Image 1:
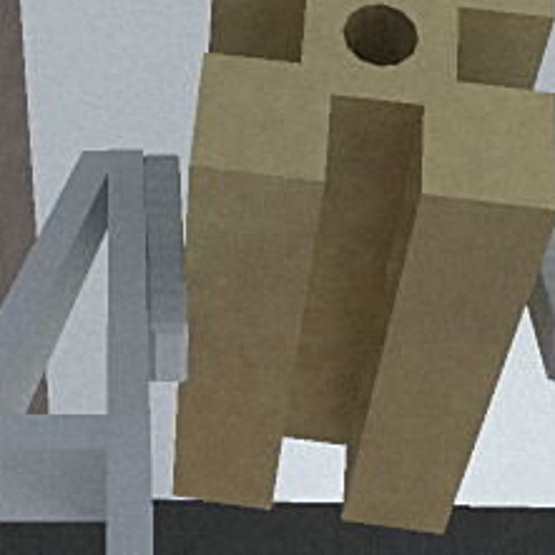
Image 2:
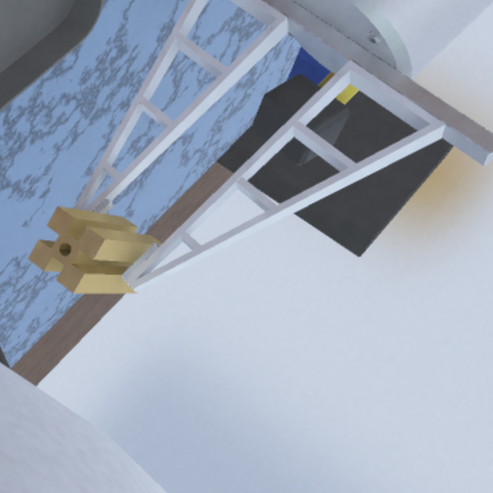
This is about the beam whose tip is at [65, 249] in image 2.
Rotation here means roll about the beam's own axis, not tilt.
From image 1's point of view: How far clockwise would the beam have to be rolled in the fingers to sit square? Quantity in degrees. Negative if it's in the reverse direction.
-8
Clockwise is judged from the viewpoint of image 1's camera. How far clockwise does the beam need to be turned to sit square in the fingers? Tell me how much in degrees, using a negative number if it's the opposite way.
-8
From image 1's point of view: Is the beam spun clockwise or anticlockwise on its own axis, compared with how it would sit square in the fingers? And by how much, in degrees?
8° clockwise
